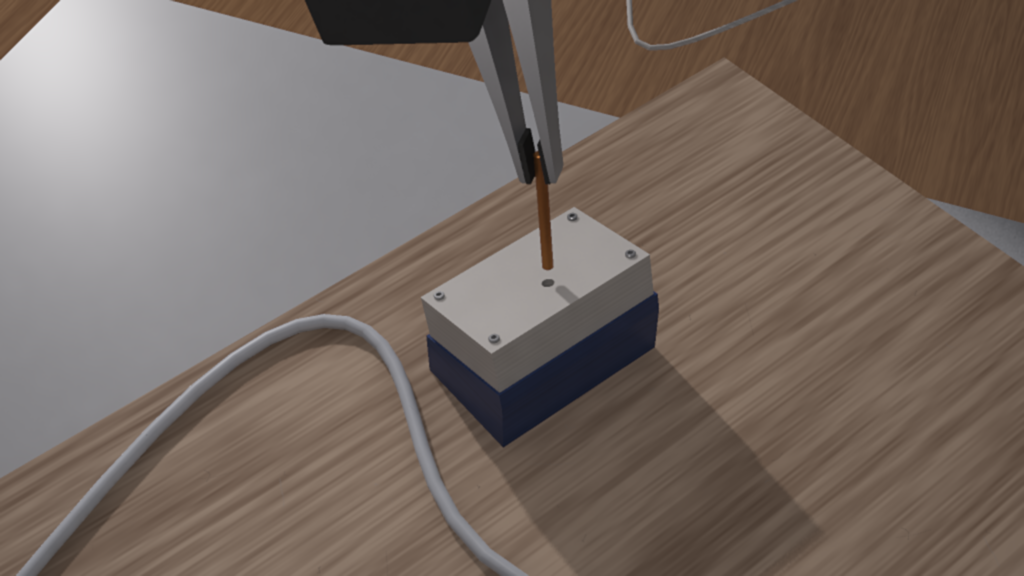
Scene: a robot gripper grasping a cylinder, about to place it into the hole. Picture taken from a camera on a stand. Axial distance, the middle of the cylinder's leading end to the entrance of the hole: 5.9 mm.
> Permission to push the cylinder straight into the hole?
No. Tilt the cylinder's tail end 4° left and 3° to the far side, pivoting on its tip. Shift the cylinder 1.0 mm left and 2.4 mm to the near side. Then push it straight in.
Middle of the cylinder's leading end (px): (547, 267)
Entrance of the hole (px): (548, 282)
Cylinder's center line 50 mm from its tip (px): (540, 167)
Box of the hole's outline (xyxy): [541, 278, 554, 287]
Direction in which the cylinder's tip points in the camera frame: [0.07, 0.74, 0.67]
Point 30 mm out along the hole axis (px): (538, 223)
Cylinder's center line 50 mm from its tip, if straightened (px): (531, 164)
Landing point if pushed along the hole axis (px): (549, 278)
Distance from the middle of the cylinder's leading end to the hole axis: 2.6 mm
